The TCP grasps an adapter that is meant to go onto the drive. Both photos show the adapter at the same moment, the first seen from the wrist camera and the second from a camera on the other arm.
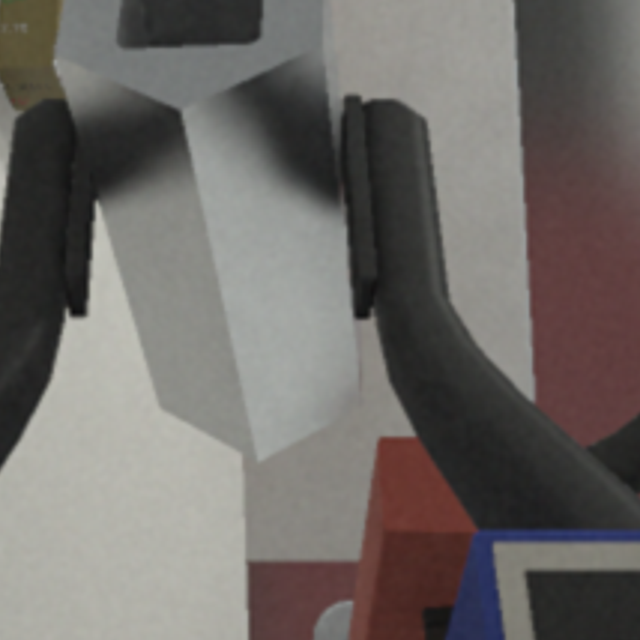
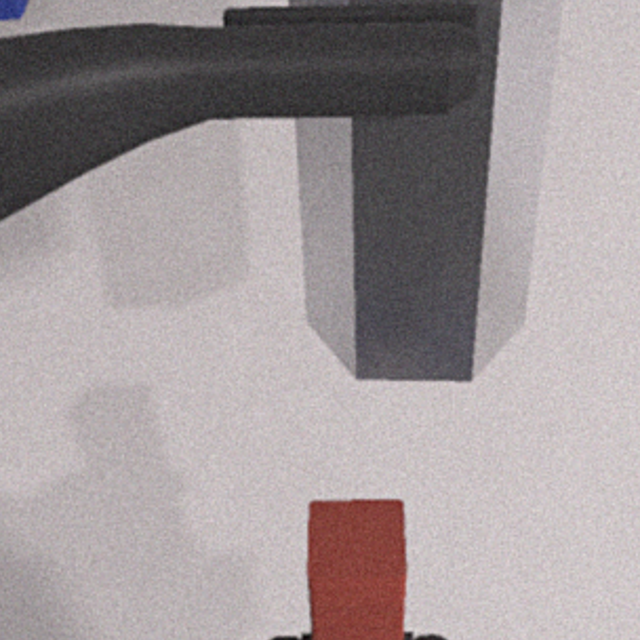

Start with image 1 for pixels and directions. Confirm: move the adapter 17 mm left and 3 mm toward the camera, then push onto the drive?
No. That move goes the wrong way. Tilt the adapter's back end 7° right, pivoting on its leading end. Roll it 3° counterclockwise, as seen from its back end. Shift the adapter 17 mm right and 3 mm toward the camera. Then slide it straight on.
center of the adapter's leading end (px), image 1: (262, 356)
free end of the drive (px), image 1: (430, 482)
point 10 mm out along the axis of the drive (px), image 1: (441, 429)
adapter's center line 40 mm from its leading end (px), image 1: (206, 65)
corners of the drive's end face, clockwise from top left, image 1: (376, 436), (475, 436), (487, 531), (384, 531)
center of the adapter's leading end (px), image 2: (414, 325)
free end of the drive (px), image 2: (356, 537)
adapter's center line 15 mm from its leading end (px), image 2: (419, 178)
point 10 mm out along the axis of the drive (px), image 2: (355, 469)
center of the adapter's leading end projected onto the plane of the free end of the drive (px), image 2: (410, 416)
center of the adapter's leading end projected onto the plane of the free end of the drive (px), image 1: (260, 426)
